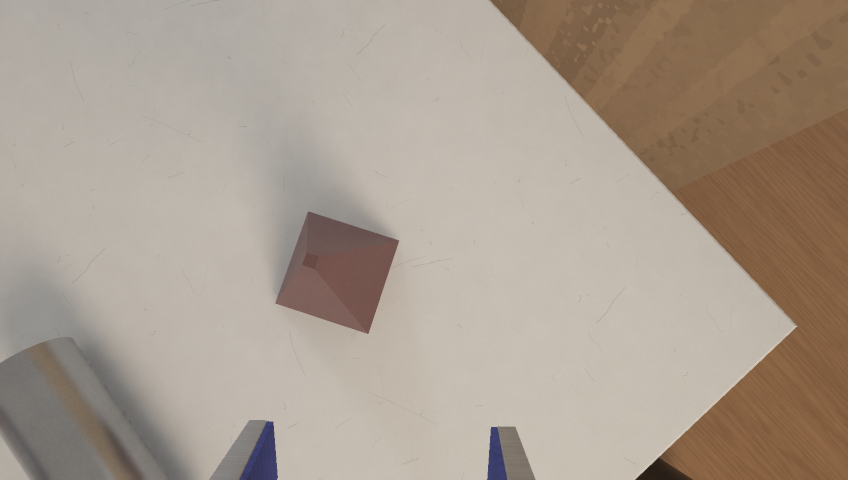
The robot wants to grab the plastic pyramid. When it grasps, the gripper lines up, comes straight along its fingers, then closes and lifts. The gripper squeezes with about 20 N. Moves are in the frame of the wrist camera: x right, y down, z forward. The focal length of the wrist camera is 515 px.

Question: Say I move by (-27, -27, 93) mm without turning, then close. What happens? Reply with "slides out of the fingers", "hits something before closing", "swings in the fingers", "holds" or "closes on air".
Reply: slides out of the fingers

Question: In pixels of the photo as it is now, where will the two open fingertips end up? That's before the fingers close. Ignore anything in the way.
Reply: (276, 299) and (399, 302)

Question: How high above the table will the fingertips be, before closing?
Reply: 33 mm

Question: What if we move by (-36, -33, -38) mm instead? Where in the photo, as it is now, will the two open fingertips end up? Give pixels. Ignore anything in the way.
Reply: (11, 349) and (310, 356)
